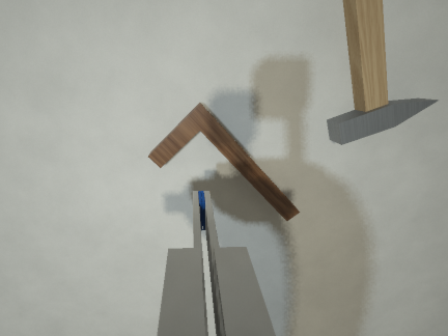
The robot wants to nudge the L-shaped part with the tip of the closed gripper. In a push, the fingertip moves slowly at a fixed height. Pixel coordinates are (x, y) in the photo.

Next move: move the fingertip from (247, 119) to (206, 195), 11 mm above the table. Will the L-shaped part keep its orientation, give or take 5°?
No.
